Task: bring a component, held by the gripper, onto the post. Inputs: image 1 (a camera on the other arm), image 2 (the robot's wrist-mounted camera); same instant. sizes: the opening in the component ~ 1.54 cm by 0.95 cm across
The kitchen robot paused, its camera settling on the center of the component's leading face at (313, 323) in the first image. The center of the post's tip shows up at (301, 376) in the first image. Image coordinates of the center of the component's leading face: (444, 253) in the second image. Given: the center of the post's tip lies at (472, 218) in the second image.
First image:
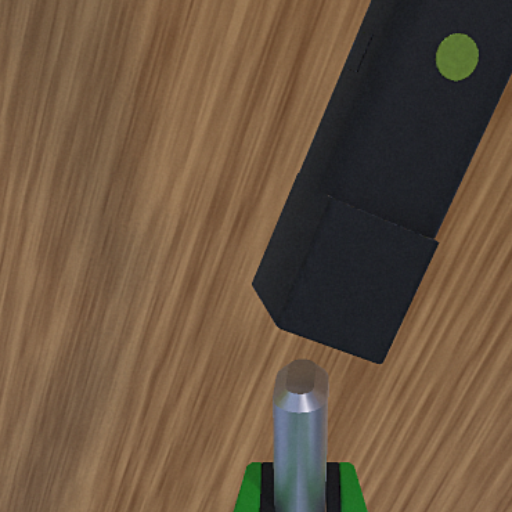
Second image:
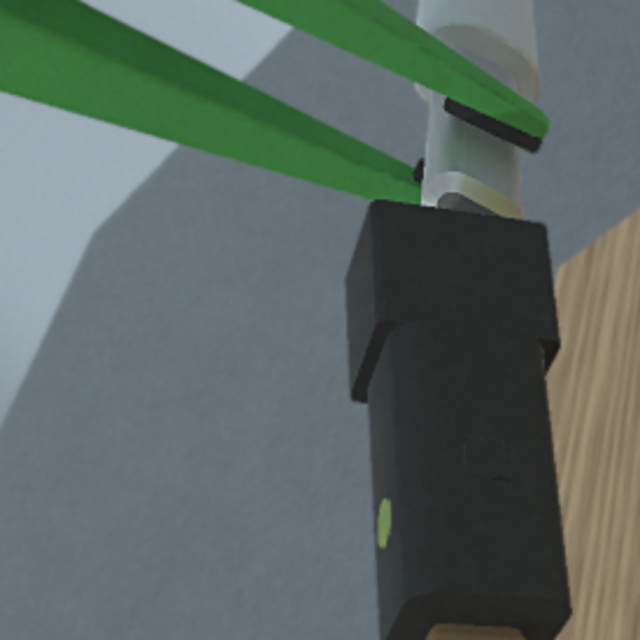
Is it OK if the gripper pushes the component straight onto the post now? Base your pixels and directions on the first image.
No. Swing the component's tail end 22.7° to the left and 16.7° toward the viewer, pivoting on its leading end. Roll it 13.7° clockwise, as seen from its tail end. Move the component 2 mm to the left and 3 mm away from the viewer. Then guide it straight on.
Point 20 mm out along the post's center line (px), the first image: (301, 258)
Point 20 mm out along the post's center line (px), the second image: (471, 279)
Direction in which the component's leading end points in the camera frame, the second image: [-0.09, -0.88, 0.46]
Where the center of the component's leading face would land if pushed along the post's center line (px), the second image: (446, 220)
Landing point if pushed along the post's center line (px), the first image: (312, 386)

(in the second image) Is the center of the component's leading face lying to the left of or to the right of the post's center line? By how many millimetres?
3 mm left
